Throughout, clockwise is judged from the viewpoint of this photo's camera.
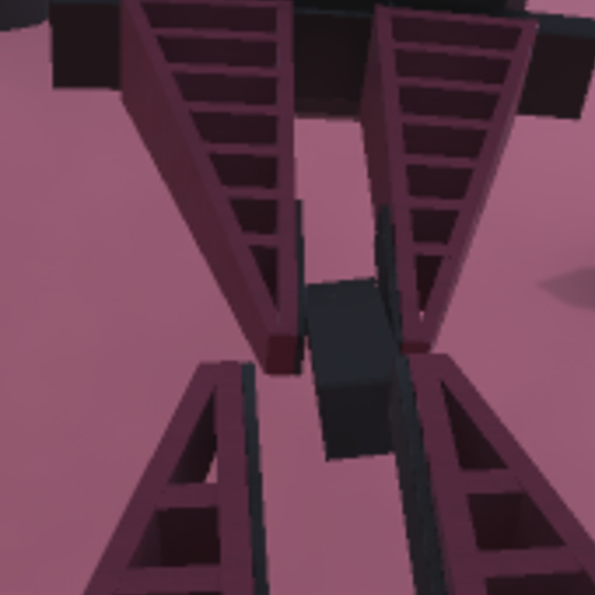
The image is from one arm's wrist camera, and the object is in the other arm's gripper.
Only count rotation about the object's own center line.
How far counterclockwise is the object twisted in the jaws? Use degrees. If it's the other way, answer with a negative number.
10

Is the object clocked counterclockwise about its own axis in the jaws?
yes
